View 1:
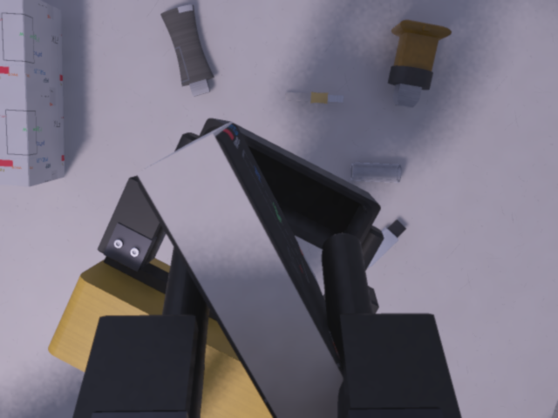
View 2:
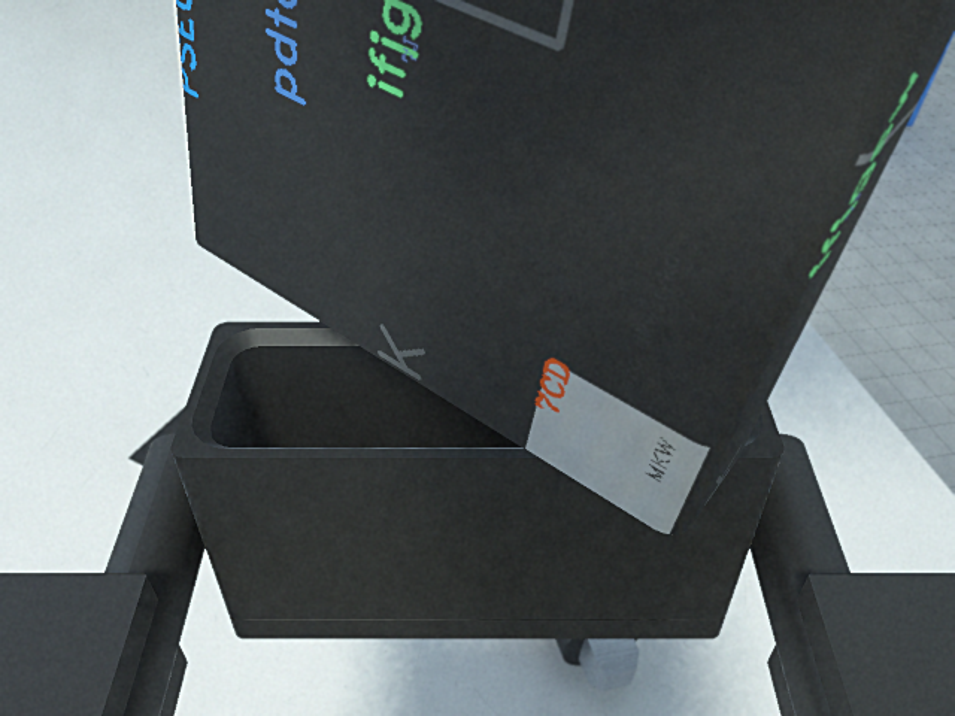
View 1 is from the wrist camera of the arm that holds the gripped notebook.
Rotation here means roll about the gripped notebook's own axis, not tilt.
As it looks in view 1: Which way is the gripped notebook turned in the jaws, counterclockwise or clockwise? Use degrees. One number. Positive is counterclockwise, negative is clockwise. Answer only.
27
